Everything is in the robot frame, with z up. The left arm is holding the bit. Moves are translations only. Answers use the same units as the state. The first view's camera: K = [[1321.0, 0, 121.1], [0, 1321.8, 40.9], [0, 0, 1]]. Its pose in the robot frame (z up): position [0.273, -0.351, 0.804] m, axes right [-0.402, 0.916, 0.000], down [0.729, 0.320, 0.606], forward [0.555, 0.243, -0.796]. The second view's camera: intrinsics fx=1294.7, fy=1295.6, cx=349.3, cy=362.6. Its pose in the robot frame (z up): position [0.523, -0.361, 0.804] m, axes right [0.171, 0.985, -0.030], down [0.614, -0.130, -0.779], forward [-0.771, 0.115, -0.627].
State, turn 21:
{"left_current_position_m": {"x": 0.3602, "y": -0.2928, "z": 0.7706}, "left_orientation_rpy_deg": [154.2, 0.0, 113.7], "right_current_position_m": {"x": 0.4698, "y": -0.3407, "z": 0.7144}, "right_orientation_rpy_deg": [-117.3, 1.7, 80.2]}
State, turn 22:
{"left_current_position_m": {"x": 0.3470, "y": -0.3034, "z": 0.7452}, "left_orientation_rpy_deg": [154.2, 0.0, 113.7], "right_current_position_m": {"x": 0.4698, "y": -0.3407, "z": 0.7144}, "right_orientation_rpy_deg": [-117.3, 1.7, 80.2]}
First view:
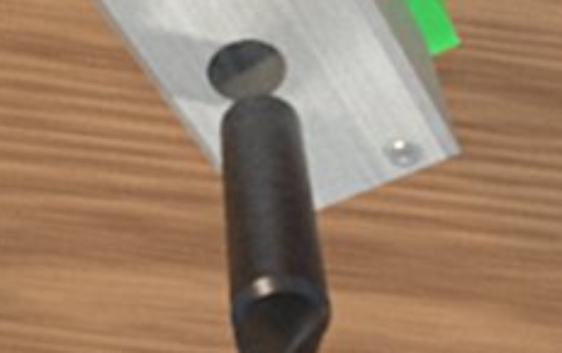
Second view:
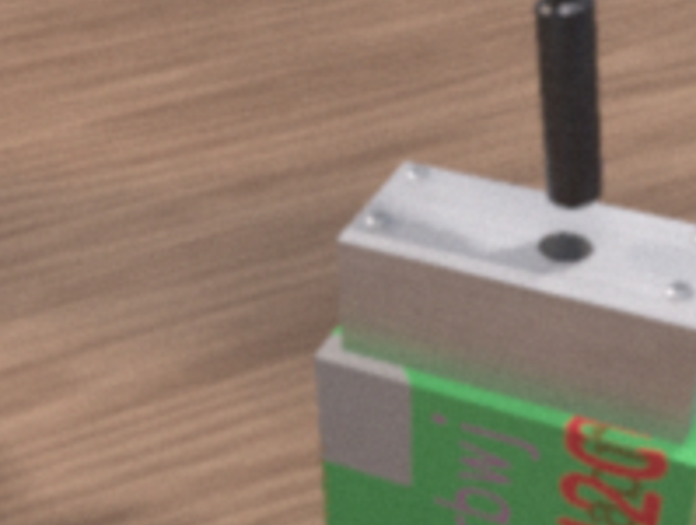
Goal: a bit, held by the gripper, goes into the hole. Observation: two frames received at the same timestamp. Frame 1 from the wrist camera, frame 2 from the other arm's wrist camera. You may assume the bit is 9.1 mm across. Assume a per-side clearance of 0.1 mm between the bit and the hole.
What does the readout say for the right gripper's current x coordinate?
0.4698
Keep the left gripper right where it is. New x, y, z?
{"x": 0.3470, "y": -0.3034, "z": 0.7452}
